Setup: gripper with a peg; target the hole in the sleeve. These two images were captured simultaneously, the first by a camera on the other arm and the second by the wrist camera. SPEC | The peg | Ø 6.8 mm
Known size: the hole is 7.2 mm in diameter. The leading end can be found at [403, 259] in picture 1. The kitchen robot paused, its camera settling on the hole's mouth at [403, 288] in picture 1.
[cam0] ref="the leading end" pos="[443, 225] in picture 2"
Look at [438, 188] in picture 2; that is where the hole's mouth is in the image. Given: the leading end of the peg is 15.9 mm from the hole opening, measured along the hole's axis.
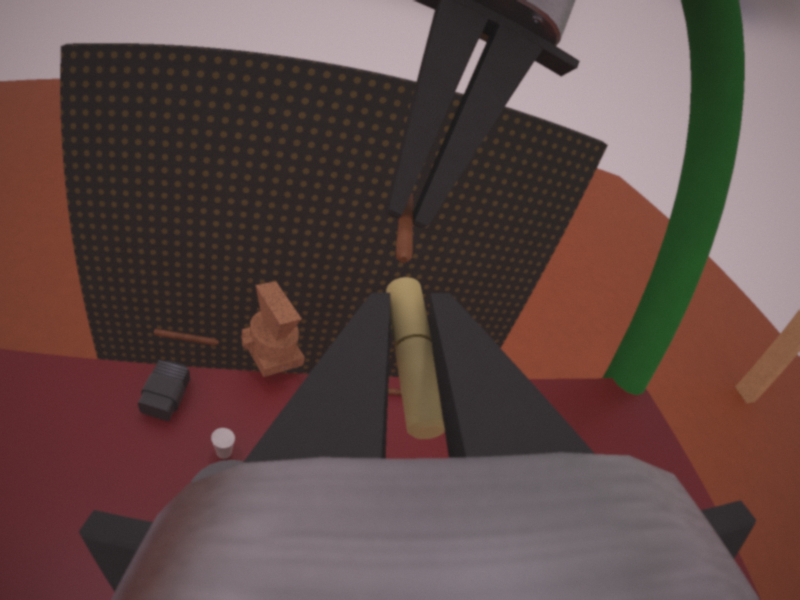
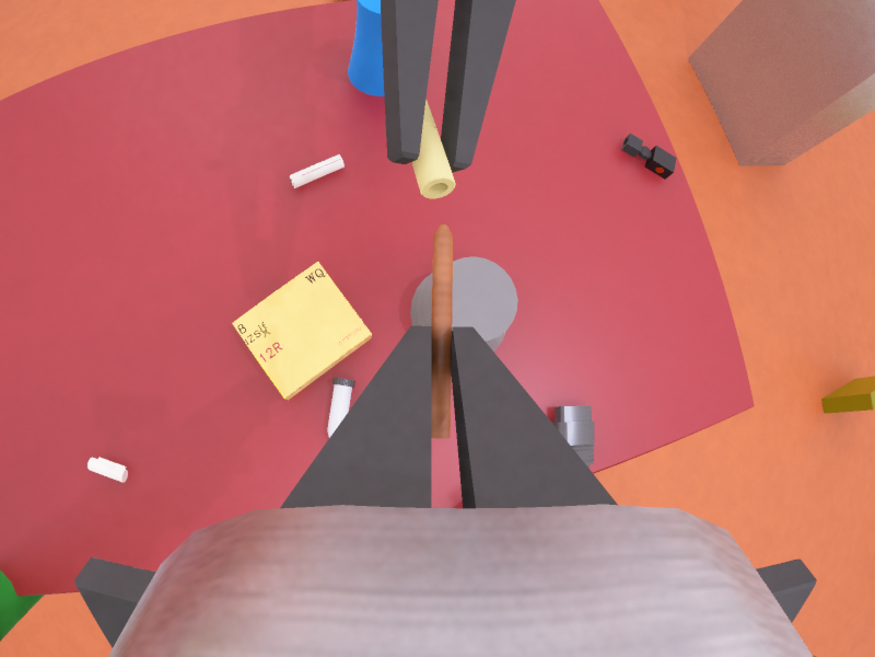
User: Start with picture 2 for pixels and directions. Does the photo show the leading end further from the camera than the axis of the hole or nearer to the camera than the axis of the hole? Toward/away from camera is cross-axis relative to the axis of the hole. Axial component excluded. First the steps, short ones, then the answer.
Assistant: Picture 2: leading end at [443, 225], hole at [438, 188]
Picture 1: leading end at [403, 259], hole at [403, 288]
Let g be the gap along the axis, d the offset away from picture 2's camera, and s the offset to the right in picture 2
s ≈ -2.1 mm
In picture 2 it looks 12.8 mm out along the axis: 0.83 g + 0.55 d = 12.8
In picture 1 it looks 11.5 mm out along the axis: 0.76 g - 0.49 d + 0.43 s = 11.5
Solving: g = 15.9 mm, d = -0.7 mm
Answer: Nearer
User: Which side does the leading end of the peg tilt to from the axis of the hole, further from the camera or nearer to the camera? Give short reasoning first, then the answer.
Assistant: If it were straight, the peg would be seen about 61° from end-on
It's seen about 70° from end-on
Its tail end leans 70 - 61 = 9° further from the camera, so its leading end points nearer to the camera
Answer: Nearer
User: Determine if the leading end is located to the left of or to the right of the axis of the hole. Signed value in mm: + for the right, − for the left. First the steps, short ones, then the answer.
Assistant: Leading end at [443, 225], hole at [438, 188]
Gap along the axis ≈ 15.9 mm
Pushed straight in, it lands at [432, 189]
Its miss has a component of 5.8 px to the left
Scale that way ≈ 2.76 px/mm
Offset = 5.8 / 2.76 = 2.1 mm
Answer: -2.1
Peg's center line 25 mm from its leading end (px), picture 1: [405, 233]
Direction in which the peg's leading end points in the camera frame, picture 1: [-0.03, 0.58, -0.81]
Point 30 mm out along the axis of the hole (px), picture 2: [460, 259]
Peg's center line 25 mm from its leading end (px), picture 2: [442, 295]
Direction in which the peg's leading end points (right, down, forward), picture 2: [0.02, -0.99, 0.11]
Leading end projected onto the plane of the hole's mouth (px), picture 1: [409, 288]
